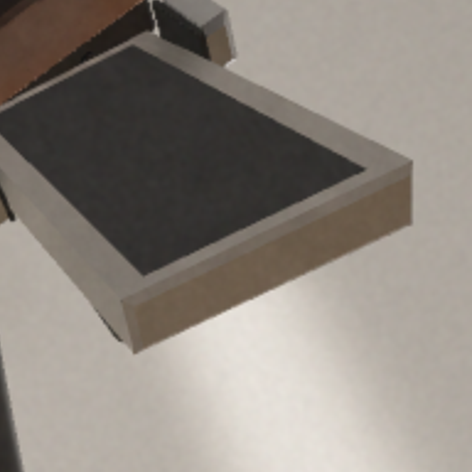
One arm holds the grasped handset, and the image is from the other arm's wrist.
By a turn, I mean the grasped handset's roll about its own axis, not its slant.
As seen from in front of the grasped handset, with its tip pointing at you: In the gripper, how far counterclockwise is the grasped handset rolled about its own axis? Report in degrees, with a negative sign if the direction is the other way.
-9
